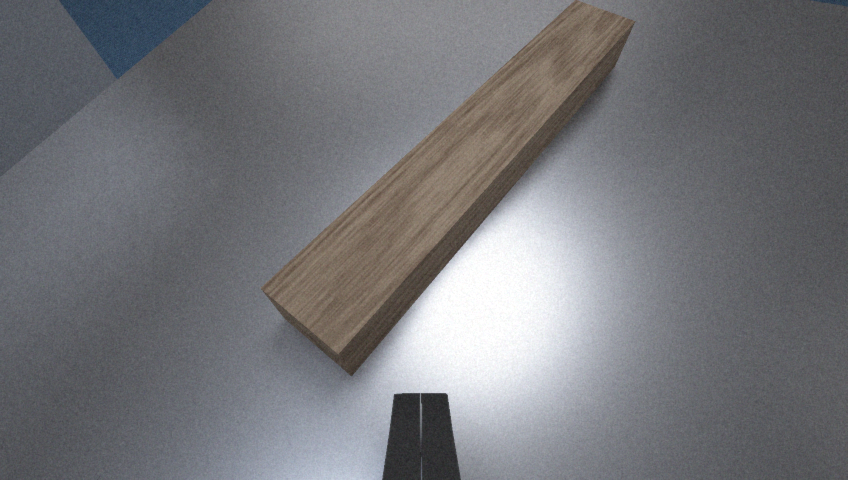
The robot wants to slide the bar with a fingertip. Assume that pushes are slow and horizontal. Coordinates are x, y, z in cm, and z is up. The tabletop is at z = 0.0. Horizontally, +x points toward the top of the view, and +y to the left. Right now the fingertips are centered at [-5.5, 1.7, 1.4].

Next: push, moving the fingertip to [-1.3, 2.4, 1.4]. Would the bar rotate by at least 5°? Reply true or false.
true

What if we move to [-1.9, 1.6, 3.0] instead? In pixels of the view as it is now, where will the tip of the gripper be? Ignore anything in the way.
[424, 237]

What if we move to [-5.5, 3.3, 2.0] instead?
[346, 398]
